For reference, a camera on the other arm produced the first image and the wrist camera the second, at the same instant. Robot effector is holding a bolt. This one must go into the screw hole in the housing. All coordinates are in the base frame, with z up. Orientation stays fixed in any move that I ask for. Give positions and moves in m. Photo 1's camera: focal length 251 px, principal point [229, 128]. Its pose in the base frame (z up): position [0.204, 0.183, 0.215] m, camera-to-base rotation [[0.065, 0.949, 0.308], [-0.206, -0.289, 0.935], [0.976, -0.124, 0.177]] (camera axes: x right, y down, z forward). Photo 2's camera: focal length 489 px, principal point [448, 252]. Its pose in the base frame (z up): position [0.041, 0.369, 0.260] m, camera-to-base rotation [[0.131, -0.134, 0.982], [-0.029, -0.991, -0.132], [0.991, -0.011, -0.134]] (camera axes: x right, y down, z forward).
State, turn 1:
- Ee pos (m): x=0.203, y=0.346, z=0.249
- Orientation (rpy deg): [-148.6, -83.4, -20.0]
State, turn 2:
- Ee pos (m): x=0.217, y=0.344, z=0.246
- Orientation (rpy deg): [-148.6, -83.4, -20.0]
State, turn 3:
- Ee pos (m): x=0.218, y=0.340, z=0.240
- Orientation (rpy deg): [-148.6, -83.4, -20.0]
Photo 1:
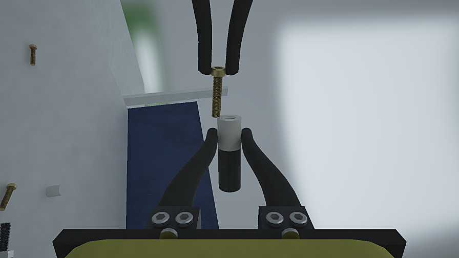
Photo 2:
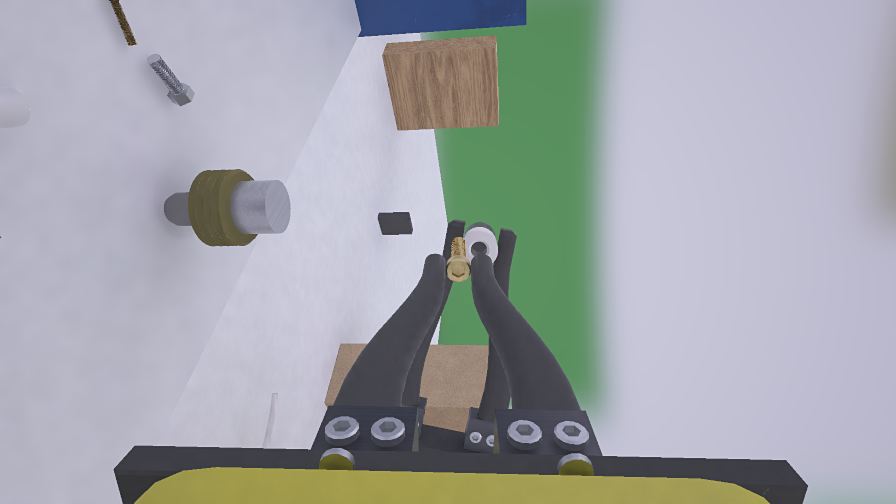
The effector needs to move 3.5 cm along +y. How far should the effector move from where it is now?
x=0.000, y=0.035, z=0.000
